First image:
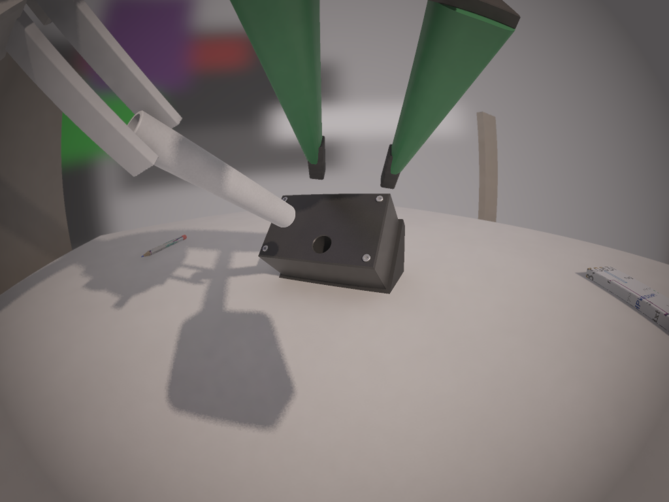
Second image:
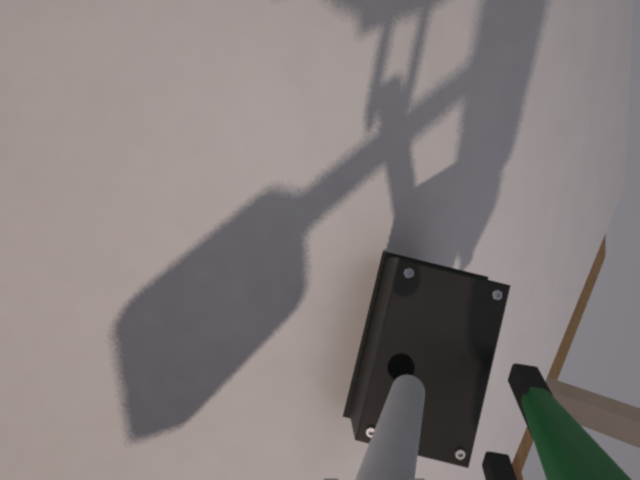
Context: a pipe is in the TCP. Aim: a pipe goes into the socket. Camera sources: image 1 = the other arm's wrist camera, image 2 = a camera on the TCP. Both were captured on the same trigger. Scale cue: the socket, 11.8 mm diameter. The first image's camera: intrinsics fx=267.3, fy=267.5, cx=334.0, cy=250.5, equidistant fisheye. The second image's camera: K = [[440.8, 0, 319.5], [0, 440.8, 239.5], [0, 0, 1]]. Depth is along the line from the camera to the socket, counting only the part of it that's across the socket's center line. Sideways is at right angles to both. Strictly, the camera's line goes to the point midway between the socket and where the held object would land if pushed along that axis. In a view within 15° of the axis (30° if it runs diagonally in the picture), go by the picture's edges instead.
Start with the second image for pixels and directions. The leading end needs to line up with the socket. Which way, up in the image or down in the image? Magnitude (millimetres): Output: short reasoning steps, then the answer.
Leading end at (408, 391), socket at (401, 367)
Gap along the axis ≈ 39.3 mm
Pushed straight in, it lands at (389, 363)
Its miss has a component of 4.2 px up in the image
Scale that way ≈ 2.33 px/mm
Offset = 4.2 / 2.33 = 1.8 mm
Answer: Down, 1.8 mm
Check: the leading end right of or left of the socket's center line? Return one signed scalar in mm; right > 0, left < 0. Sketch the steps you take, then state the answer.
Leading end at (408, 391), socket at (401, 367)
Gap along the axis ≈ 39.3 mm
Pushed straight in, it lands at (389, 363)
Its miss has a component of 12.4 px left
Scale that way ≈ 2.31 px/mm
Offset = 12.4 / 2.31 = 5.4 mm
Answer: -5.4
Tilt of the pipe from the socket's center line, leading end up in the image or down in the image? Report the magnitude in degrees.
0°
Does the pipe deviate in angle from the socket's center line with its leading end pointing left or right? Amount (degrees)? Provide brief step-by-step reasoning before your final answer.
Leading end at (408, 391)
50 mm back along its center line: (392, 453)
If it were straight, that would be at (453, 459)
The difference has a component of 59.2 px left
At about 4.3 px/mm, that's 59.2 / 4.3 = 13.8 mm
Its back end leans asin(13.8 / 50) = 16° that way, so its leading end points right
Answer: Right, 16°
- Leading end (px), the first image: (285, 216)
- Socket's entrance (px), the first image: (321, 244)
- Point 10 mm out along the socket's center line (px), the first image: (314, 235)
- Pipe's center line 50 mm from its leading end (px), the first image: (209, 172)
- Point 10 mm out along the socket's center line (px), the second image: (406, 373)
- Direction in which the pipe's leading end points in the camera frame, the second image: [0.27, 0.04, 0.96]
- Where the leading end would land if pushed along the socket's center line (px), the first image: (318, 252)
